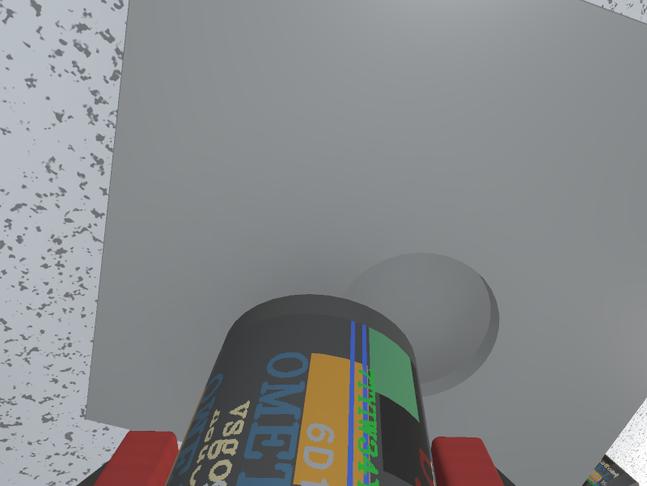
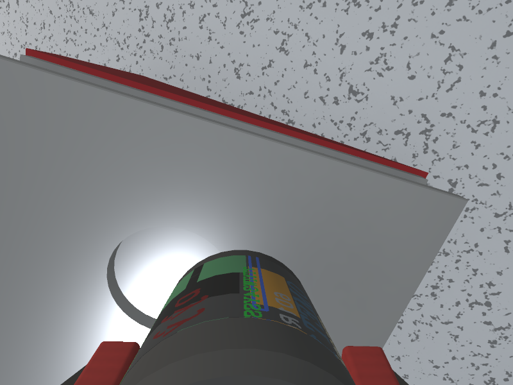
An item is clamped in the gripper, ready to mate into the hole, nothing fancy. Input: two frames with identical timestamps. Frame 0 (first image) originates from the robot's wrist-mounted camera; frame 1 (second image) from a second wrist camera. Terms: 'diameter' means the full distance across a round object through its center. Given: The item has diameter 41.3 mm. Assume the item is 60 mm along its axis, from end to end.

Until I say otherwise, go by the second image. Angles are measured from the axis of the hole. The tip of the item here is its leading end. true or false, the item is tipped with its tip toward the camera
false
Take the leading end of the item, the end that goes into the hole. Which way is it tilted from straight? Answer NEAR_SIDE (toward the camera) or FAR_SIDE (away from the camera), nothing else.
FAR_SIDE
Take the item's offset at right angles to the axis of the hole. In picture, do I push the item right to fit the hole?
No
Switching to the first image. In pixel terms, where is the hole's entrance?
(414, 330)
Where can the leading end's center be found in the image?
(319, 359)
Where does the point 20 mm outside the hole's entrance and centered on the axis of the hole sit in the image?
(437, 384)
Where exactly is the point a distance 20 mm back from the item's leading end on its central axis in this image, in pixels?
(308, 453)
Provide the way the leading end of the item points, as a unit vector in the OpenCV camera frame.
[0.08, -0.54, 0.84]
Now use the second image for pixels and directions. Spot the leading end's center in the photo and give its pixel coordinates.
(239, 317)
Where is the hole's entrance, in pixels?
(170, 284)
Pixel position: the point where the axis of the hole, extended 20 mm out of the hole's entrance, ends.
(147, 330)
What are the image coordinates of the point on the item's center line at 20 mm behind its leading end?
(238, 364)
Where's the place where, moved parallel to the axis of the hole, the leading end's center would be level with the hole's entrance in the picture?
(242, 287)
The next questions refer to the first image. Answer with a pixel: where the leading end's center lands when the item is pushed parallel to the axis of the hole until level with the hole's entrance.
(320, 326)
